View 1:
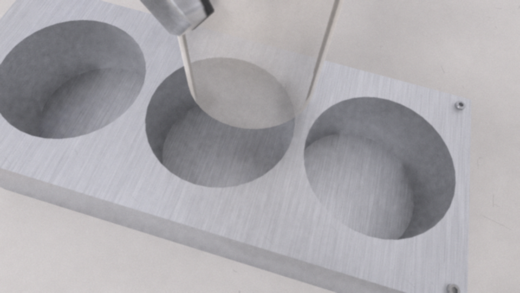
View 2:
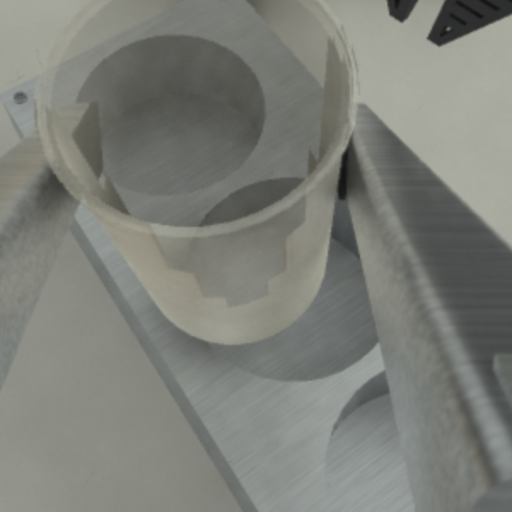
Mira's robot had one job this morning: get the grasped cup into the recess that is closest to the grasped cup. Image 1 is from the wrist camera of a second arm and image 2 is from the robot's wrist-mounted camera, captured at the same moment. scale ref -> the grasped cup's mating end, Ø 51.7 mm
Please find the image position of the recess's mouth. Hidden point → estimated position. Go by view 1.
(221, 116)

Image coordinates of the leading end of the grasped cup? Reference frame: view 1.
(252, 75)

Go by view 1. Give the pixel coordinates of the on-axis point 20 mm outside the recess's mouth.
(219, 90)

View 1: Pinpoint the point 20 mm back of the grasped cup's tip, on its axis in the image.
(254, 37)

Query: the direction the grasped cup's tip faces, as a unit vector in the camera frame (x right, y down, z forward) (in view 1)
[-0.05, 0.50, 0.86]

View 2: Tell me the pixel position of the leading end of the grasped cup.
(234, 251)

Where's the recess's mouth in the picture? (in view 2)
(291, 272)

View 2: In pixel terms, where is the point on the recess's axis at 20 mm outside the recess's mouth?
(294, 245)

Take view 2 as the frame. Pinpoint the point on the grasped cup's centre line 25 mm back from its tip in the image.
(227, 219)

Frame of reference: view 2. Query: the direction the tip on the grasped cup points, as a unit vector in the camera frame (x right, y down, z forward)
[0.05, 0.45, 0.89]

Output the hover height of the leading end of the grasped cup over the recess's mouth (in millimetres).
16

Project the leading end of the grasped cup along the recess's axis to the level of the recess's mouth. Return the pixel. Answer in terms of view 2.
(235, 272)

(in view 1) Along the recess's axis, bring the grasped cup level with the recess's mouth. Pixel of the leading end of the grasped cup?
(250, 96)

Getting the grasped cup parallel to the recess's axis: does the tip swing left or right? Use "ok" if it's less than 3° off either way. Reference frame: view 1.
ok

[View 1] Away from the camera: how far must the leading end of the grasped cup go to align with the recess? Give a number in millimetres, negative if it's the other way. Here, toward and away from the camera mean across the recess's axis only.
-10

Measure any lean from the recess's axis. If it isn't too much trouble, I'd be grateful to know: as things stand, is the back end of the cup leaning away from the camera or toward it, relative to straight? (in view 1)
Away

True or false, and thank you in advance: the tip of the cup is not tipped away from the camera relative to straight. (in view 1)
True

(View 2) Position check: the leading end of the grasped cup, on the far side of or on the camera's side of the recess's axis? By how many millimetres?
0 mm
